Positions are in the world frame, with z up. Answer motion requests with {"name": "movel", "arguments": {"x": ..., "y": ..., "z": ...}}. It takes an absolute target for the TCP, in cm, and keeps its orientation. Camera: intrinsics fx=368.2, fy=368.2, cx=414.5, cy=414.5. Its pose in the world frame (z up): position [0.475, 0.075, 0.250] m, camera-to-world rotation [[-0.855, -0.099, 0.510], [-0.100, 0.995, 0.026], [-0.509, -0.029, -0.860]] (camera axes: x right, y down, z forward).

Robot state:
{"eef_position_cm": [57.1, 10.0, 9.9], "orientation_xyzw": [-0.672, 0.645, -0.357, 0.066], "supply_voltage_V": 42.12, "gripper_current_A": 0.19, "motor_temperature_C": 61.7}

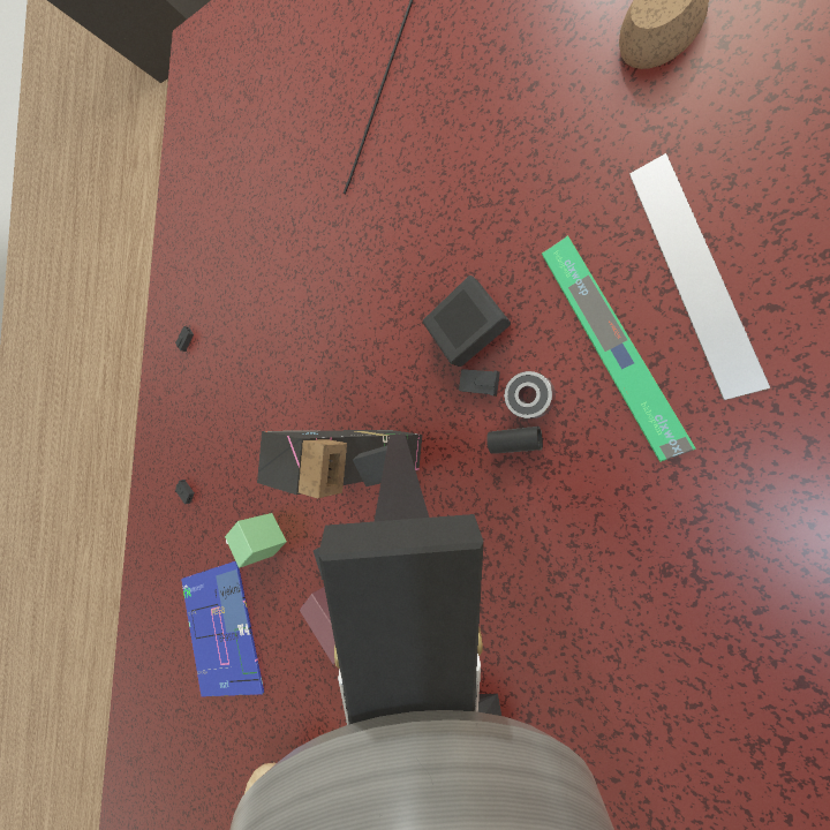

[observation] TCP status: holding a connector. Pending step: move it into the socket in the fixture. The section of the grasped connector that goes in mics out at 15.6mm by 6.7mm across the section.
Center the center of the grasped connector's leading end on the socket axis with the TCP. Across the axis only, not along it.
{"name": "movel", "arguments": {"x": 57.1, "y": 10.1, "z": 10.8}}
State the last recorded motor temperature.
61.7 C
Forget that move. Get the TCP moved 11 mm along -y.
{"name": "movel", "arguments": {"x": 57.1, "y": 8.9, "z": 9.9}}
